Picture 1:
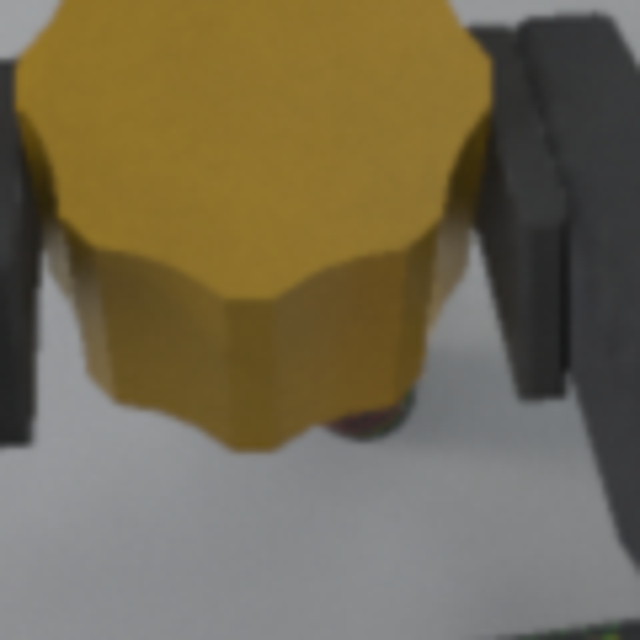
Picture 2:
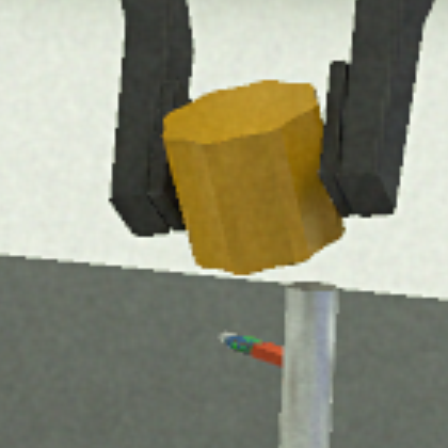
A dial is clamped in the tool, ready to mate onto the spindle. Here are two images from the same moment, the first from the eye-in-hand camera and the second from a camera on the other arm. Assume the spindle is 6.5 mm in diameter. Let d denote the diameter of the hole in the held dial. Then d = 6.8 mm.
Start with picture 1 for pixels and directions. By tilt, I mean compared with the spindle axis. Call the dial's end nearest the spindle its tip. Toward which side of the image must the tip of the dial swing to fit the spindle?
Right
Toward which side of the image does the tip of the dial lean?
Left
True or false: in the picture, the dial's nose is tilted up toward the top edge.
False
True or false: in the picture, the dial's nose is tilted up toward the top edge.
False
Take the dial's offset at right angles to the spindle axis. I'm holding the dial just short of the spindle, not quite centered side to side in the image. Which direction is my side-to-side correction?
Leftward.
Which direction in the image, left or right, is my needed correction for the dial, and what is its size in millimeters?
Left, 5.9 mm
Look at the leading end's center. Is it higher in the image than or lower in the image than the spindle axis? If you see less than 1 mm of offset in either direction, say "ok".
ok
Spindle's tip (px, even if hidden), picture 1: [160, 278]
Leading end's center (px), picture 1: [258, 254]
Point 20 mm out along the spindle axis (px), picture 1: [65, 227]
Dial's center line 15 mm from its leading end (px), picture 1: [255, 107]
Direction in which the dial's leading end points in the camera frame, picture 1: [-0.06, 0.54, 0.84]
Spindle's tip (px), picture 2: [312, 286]
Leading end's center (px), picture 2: [269, 240]
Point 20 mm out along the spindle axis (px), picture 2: [320, 127]
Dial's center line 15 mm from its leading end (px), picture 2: [244, 129]
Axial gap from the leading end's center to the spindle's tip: 5.3 mm
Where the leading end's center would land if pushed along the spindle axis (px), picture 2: [267, 281]
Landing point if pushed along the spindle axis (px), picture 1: [276, 267]
